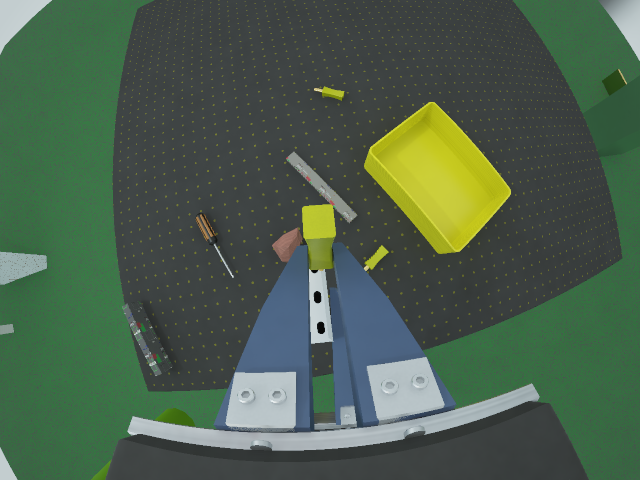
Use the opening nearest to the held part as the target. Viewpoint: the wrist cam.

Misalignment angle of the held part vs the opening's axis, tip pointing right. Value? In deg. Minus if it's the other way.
-1.1
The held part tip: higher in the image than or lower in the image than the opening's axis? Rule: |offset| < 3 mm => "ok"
ok
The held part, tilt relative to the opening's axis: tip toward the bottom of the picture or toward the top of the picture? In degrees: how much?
down, 6.6°
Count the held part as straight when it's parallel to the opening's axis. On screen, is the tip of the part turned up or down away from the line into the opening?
down
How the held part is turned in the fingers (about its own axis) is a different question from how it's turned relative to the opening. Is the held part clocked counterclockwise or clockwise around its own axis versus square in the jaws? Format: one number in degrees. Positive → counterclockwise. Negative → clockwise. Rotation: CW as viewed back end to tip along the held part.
0.0
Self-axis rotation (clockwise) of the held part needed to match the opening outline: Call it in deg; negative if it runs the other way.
-1.8
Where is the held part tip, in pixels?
(321,266)
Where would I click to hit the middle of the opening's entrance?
(314,267)
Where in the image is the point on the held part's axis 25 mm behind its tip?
(320,248)
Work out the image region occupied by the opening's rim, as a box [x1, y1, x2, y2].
[310, 261, 318, 273]
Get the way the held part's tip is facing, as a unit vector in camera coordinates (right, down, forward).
[0.02, 0.42, 0.91]
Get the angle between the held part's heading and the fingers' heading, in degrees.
53.0°
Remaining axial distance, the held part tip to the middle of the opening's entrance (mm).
Can't tell exactly when looking along the axis: probably 0 to 3 mm. A side view would help.
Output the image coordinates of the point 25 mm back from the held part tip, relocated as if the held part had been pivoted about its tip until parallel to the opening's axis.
(319,254)
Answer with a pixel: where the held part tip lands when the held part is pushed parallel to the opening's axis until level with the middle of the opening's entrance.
(321,266)
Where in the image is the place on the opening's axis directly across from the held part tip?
(314,267)
